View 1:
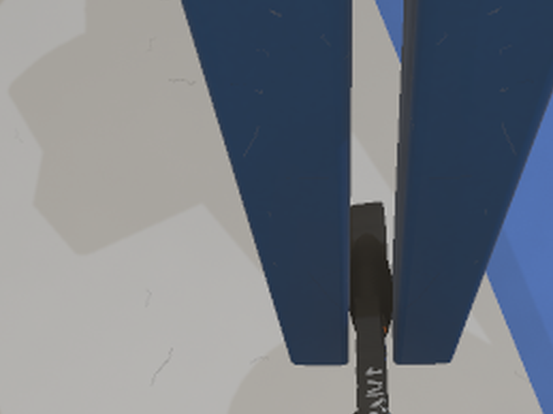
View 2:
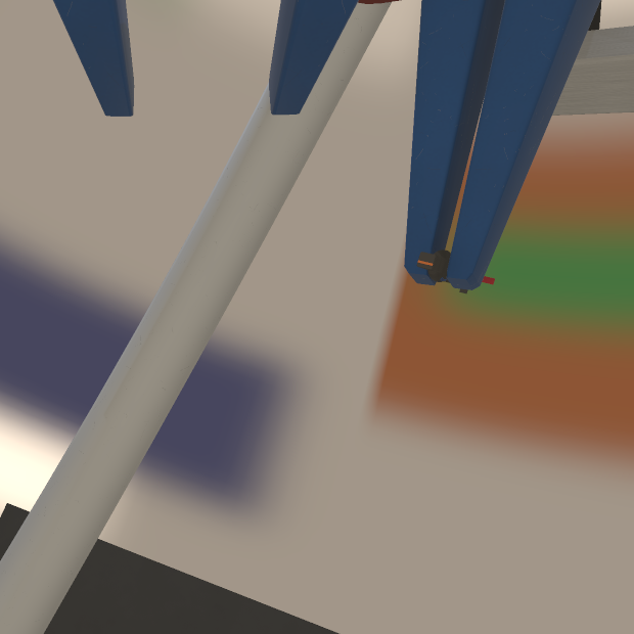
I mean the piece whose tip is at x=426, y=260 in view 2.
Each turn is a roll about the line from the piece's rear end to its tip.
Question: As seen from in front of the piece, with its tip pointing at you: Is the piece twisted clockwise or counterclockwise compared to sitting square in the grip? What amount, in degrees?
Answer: Clockwise, 8°

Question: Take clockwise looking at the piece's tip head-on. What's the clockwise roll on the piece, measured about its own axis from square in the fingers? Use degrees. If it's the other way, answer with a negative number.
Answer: 8

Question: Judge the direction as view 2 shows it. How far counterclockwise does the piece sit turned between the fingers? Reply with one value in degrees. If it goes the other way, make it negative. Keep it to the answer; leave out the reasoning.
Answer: -8
